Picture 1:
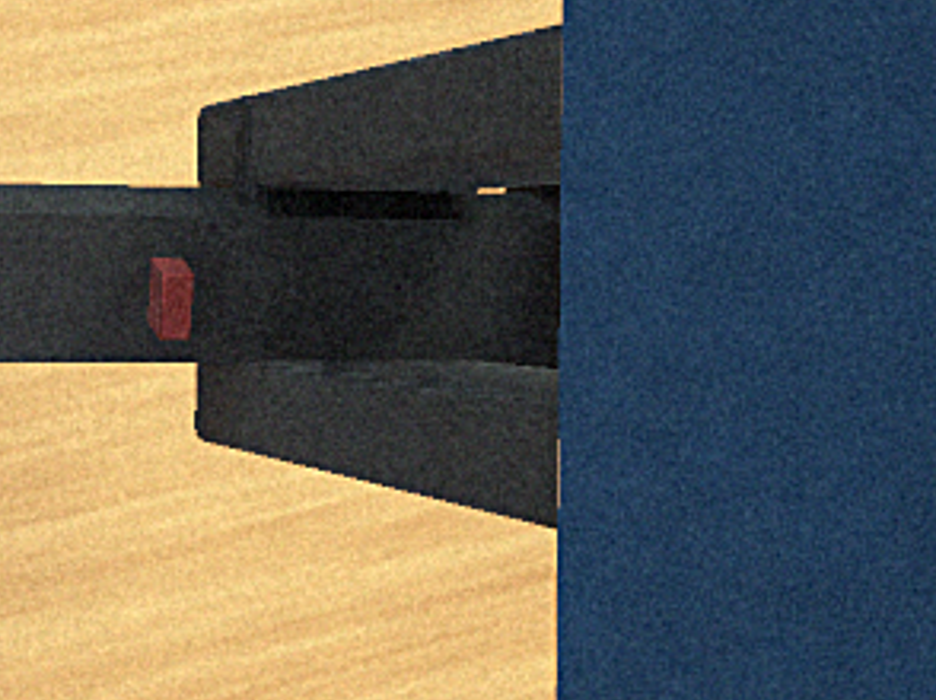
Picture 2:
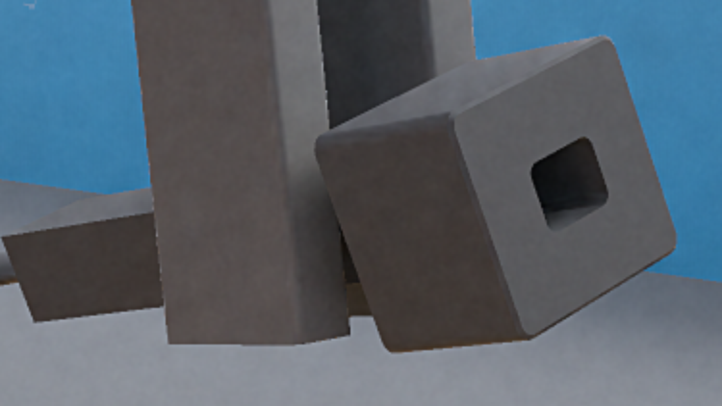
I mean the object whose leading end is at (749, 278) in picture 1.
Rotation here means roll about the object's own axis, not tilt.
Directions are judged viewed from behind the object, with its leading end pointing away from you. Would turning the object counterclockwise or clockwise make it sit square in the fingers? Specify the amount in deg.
Counterclockwise, 14.9°

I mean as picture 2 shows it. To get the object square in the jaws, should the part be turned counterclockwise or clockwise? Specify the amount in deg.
Clockwise, 14.9°

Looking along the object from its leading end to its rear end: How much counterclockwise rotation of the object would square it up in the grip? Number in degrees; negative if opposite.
-14.9
